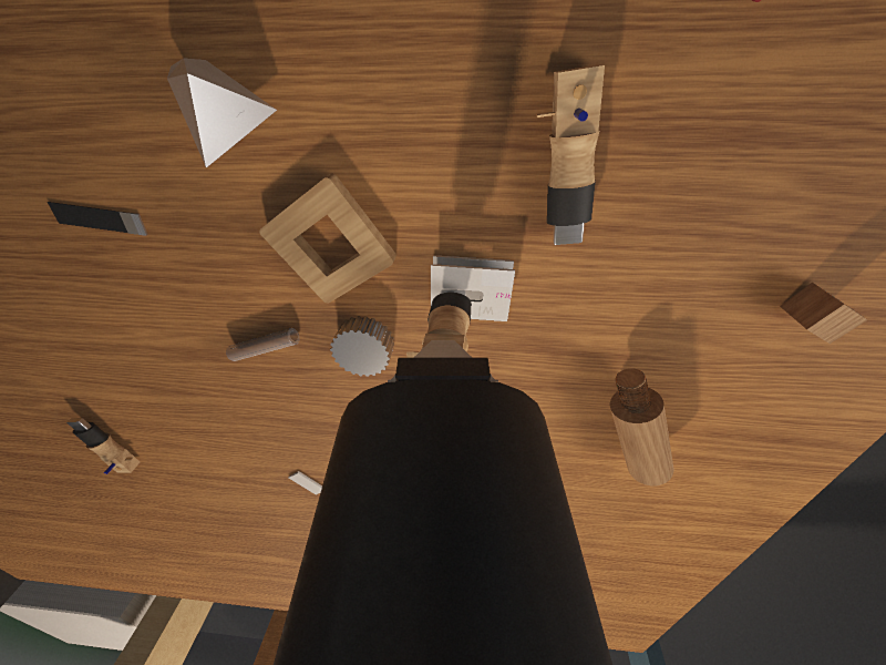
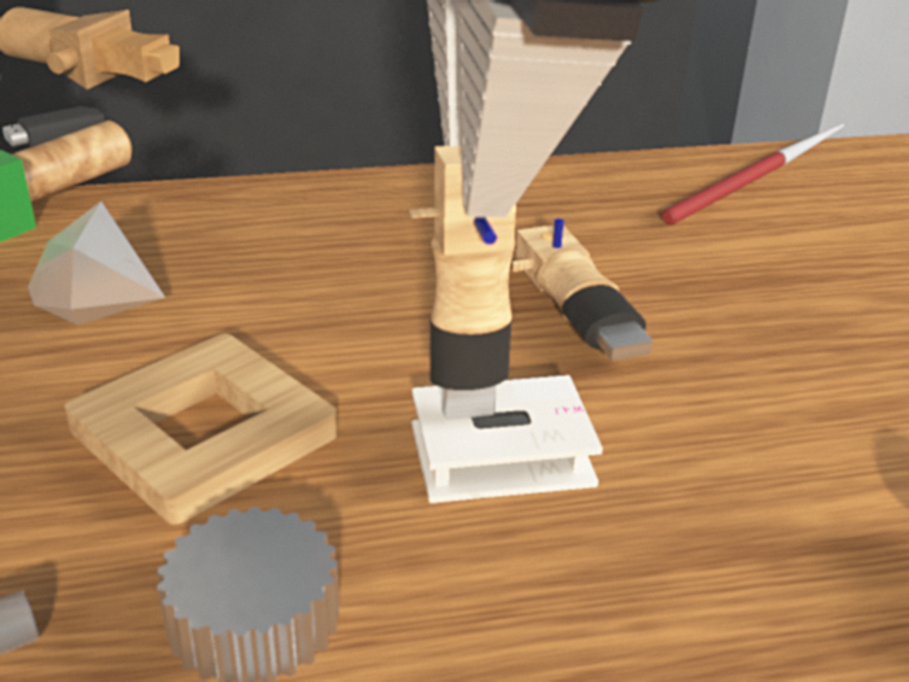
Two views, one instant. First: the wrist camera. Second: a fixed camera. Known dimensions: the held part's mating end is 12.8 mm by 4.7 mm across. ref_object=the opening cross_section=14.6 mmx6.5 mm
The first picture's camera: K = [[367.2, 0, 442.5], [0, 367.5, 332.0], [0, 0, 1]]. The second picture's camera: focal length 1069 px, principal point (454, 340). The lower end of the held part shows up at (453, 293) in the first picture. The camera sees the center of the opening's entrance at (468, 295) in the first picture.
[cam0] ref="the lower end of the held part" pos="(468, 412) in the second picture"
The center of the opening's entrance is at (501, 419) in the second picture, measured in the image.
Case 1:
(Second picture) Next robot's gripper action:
Swing the held part's back end 4° closer to the camera, pivoting on its leading end. Twist it 3° clockwise, as seen from its back end. Move the held part 0.81 cm right. Then guide it straight in.
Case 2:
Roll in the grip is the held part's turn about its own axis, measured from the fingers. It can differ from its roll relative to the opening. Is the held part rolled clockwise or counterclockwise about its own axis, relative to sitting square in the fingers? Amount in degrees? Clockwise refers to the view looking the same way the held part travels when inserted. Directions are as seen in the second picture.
Counterclockwise, 1°
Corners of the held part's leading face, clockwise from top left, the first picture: (441, 289), (465, 290), (465, 298), (441, 297)
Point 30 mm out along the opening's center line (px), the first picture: (465, 330)
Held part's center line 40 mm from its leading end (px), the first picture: (446, 338)
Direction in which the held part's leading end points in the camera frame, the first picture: [0.10, -0.55, 0.83]
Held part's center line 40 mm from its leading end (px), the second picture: (472, 263)
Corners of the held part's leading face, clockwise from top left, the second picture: (442, 409), (490, 404), (494, 414), (445, 419)
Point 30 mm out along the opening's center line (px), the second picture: (508, 314)
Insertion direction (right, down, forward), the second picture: [-0.03, 0.83, 0.55]
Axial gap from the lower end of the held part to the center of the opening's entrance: 0.18 cm
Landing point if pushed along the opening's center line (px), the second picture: (468, 418)
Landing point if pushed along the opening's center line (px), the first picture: (453, 292)
